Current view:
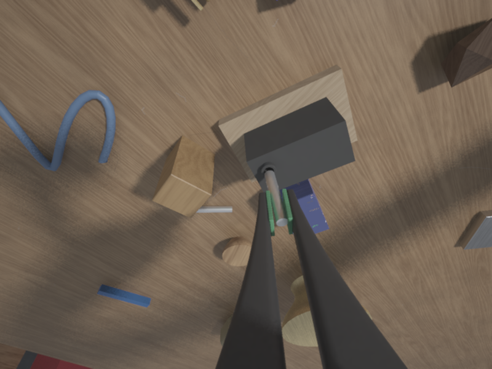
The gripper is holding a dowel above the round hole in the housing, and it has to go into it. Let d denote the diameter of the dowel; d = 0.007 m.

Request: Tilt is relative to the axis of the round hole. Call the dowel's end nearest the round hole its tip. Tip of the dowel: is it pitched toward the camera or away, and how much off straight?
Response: Toward, 4.1°
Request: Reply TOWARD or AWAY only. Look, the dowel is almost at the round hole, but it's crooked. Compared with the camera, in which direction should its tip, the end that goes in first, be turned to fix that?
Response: AWAY
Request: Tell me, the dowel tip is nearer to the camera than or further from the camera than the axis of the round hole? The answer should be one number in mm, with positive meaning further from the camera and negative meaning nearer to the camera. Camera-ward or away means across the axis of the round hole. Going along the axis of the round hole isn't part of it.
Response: 1.1
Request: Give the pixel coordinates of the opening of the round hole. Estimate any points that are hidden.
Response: [268, 171]
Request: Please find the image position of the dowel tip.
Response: [269, 174]
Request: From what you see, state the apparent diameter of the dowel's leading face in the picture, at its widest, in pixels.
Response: 10
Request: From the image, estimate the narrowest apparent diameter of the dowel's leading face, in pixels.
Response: 8
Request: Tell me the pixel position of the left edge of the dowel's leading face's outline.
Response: [264, 175]
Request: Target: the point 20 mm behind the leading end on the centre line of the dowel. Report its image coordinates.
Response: [274, 194]
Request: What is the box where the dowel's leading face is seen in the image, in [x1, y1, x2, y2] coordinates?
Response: [264, 170, 274, 178]
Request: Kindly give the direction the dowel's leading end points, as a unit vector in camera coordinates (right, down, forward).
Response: [-0.11, -0.66, 0.74]
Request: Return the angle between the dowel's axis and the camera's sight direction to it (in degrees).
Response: 41.4
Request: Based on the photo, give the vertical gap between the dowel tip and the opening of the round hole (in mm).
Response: 1.9
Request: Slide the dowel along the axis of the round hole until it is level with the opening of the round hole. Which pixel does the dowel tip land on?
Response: [269, 172]
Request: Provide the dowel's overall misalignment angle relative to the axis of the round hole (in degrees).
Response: 4.7
